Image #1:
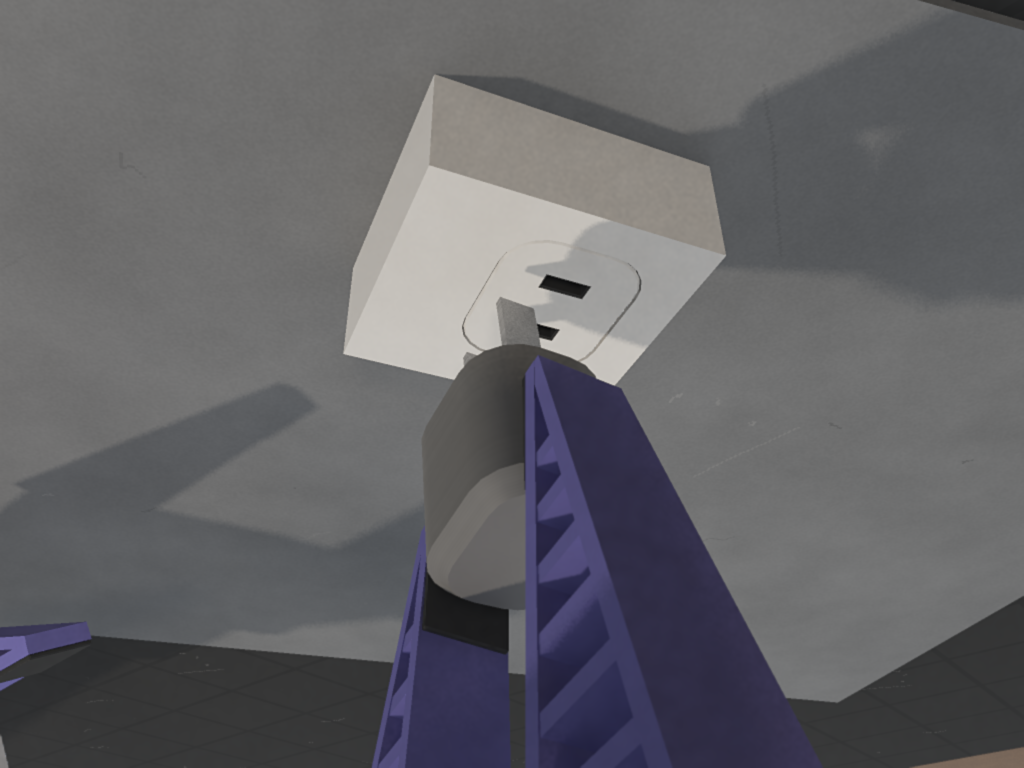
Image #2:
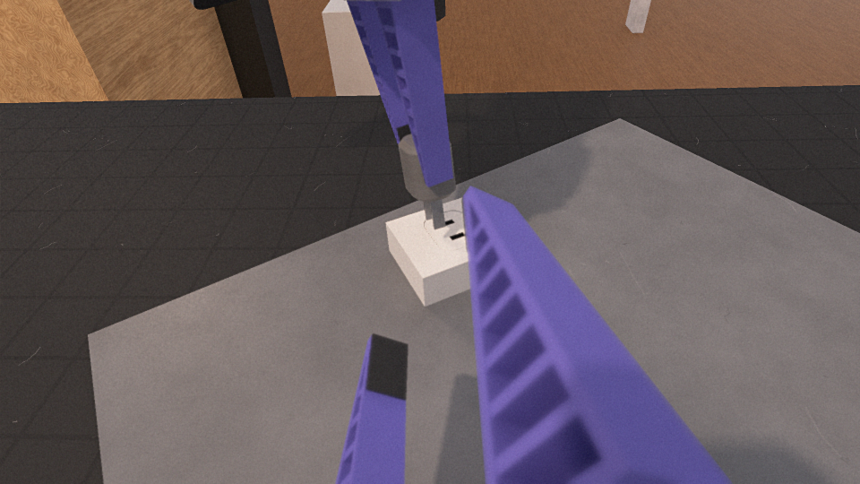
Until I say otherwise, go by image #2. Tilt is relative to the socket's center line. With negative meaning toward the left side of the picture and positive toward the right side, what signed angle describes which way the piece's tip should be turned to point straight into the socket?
-6°
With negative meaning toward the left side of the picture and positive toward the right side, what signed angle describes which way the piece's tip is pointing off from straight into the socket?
+6°
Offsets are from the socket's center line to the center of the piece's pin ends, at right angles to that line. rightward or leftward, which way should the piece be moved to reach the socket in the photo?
rightward
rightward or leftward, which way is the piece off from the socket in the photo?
leftward
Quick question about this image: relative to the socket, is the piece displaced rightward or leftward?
It's displaced leftward.
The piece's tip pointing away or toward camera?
toward
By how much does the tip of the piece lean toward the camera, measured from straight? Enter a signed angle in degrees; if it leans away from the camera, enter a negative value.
12°
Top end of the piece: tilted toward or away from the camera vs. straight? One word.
away
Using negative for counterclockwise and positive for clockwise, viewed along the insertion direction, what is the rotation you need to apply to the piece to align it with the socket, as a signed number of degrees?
-5°
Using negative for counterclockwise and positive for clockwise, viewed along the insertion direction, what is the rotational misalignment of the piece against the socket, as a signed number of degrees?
+5°
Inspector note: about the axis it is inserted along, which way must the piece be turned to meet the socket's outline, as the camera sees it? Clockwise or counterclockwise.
counterclockwise
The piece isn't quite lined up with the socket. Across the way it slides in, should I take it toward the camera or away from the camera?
away
